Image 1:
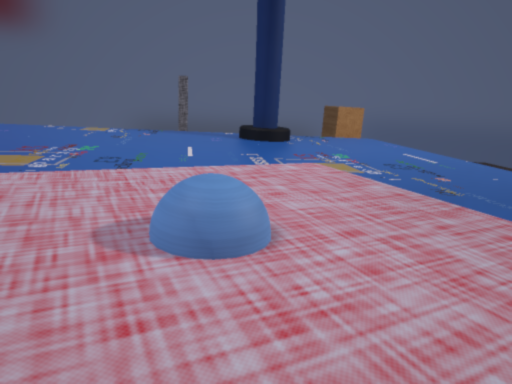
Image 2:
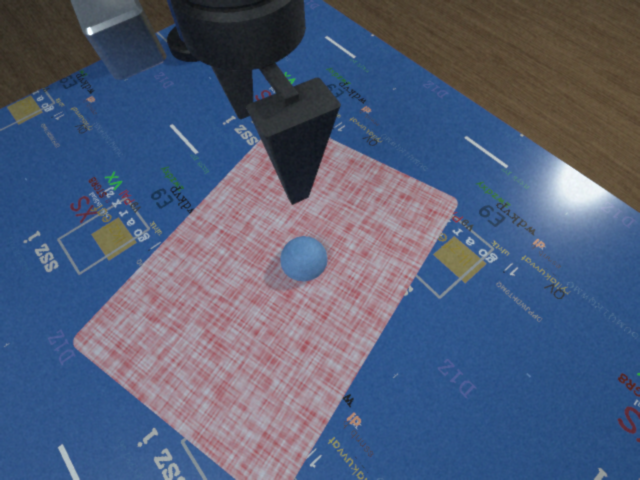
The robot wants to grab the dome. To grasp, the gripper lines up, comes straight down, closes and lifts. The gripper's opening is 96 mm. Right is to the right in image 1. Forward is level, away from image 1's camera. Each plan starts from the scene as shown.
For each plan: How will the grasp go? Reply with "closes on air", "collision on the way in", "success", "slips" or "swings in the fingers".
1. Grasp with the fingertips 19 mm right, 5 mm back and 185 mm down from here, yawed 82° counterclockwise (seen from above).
slips
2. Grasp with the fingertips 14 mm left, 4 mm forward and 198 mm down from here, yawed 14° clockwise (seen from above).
slips
